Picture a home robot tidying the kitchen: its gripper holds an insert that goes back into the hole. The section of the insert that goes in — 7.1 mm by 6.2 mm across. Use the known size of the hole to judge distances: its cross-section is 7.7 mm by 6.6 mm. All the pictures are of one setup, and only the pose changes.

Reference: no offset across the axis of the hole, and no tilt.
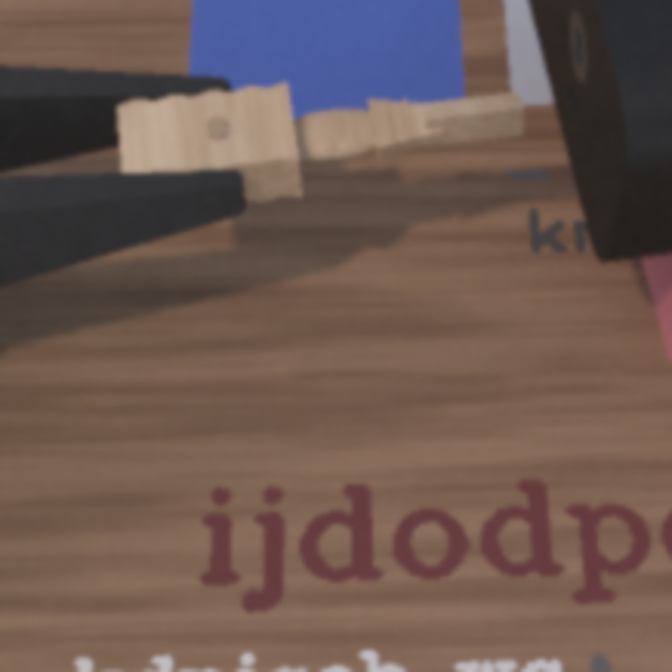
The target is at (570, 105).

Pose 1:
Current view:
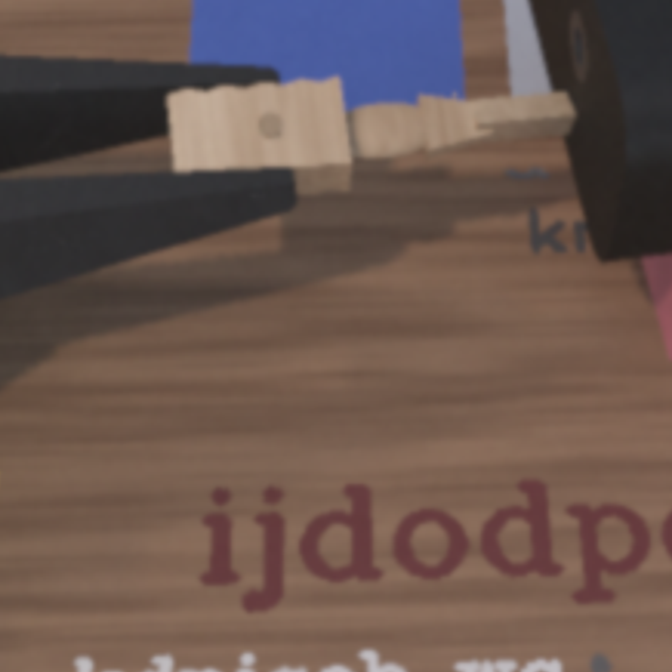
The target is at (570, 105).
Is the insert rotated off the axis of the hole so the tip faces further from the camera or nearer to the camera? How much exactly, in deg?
2° further
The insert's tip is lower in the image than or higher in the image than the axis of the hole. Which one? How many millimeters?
1.3 mm lower
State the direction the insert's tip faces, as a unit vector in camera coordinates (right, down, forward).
[0.99, -0.10, 0.13]

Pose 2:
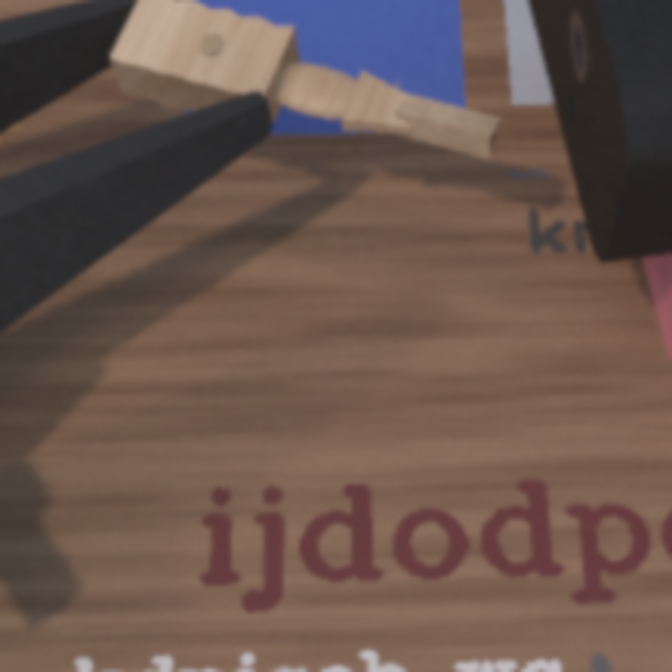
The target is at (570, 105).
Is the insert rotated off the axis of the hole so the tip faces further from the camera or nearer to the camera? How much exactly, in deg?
18° nearer
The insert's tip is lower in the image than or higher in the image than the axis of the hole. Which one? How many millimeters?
3.8 mm lower
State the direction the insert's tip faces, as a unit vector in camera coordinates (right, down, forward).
[0.95, 0.27, -0.16]

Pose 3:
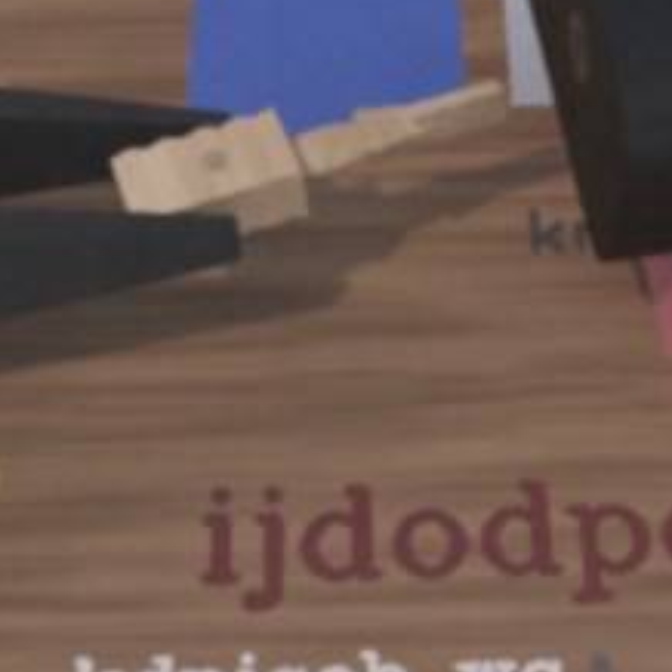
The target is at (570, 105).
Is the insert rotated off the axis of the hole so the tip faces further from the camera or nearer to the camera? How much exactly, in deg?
7° further
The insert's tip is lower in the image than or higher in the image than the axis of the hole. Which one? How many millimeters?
3.0 mm higher
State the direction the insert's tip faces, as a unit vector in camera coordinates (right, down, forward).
[0.93, -0.31, 0.19]

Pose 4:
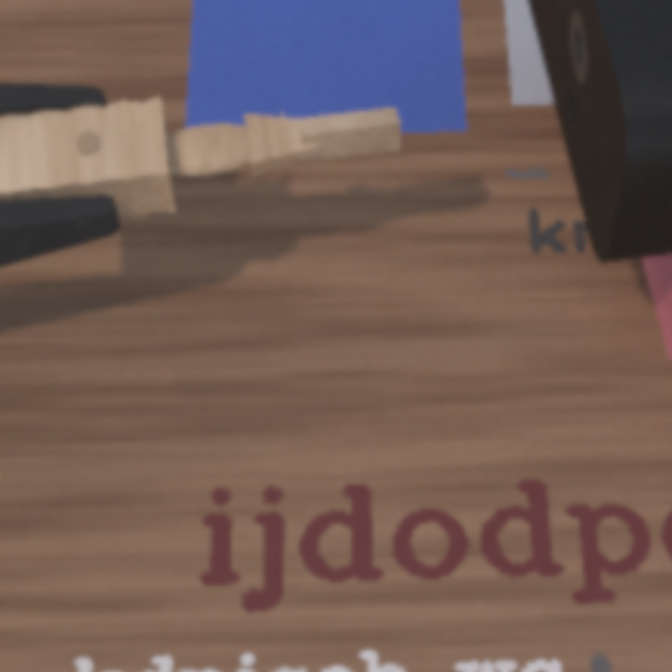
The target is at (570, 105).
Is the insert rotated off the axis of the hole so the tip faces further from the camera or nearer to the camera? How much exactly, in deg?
0°
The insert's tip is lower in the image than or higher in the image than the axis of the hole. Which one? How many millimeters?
0.0 mm
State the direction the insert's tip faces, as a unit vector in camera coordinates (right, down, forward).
[0.99, -0.13, 0.10]

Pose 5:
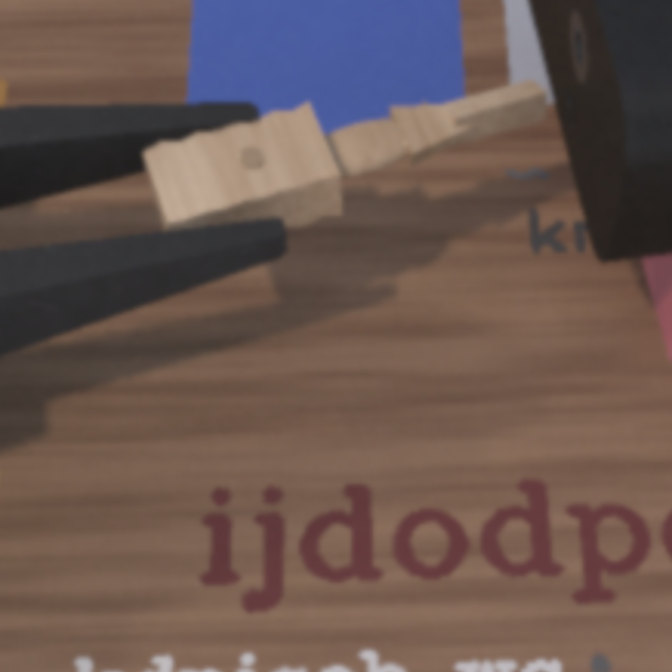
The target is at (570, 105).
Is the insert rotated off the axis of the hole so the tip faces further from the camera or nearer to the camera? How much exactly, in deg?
7° further
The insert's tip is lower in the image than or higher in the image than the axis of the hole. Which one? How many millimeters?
2.0 mm higher
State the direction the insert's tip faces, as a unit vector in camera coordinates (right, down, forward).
[0.94, -0.29, 0.20]
